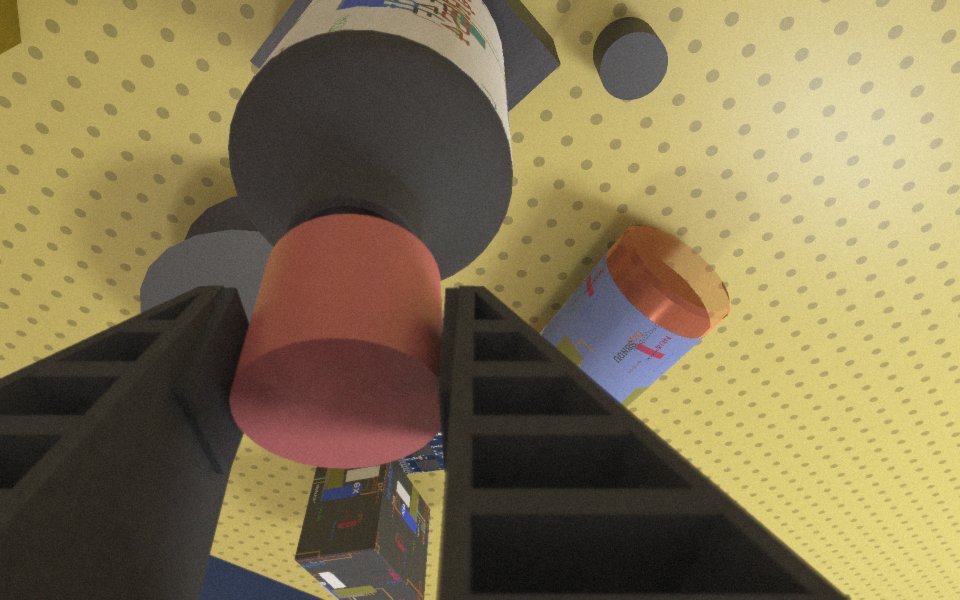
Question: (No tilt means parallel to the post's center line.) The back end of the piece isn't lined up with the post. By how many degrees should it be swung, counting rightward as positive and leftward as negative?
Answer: -5°
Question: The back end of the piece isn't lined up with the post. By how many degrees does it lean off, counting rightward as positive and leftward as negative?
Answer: +5°
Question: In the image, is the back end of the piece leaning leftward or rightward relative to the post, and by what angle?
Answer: Rightward, 5°
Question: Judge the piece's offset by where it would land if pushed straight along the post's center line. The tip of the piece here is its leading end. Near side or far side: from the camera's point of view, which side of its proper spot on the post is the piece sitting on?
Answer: Far side
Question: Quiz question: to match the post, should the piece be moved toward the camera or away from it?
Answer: Toward it
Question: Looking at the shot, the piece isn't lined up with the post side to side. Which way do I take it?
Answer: Left
